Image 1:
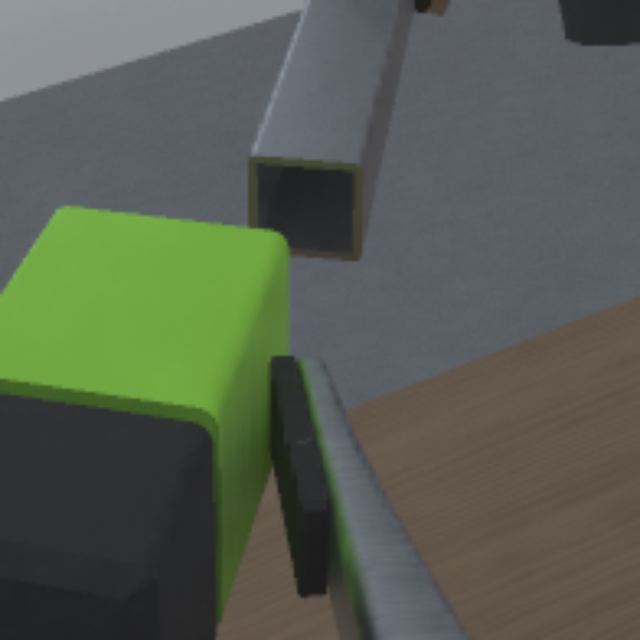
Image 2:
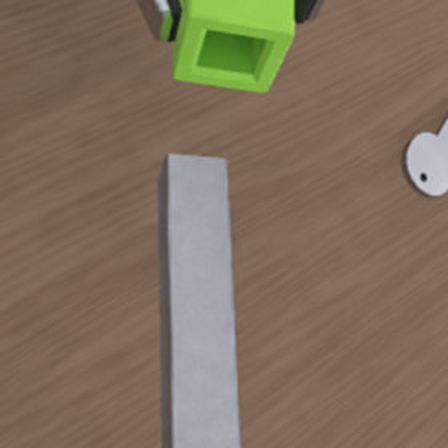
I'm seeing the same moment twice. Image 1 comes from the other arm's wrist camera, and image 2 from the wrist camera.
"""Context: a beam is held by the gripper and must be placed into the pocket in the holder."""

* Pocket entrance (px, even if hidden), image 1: (173, 317)
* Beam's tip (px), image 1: (305, 209)
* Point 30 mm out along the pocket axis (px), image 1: (260, 132)
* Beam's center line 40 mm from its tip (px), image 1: (360, 15)
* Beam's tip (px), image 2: (191, 171)
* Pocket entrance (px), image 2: (230, 57)
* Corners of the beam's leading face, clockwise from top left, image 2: (165, 153), (228, 158), (215, 188), (156, 184)
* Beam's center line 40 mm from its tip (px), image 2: (199, 413)
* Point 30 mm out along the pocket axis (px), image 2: (229, 218)
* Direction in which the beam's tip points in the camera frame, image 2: [-0.05, -0.95, 0.31]
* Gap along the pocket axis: 21.3 mm
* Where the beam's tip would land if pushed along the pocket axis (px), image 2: (194, 60)
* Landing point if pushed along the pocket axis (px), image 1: (249, 352)
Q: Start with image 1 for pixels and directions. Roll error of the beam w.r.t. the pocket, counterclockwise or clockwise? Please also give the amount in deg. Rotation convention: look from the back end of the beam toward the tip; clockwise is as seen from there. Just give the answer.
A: 0°
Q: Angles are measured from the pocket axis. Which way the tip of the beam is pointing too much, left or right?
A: It points too much to the right.
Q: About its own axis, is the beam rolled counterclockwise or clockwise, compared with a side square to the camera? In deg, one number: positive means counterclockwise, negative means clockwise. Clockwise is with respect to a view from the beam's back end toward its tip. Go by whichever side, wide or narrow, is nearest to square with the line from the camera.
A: -13
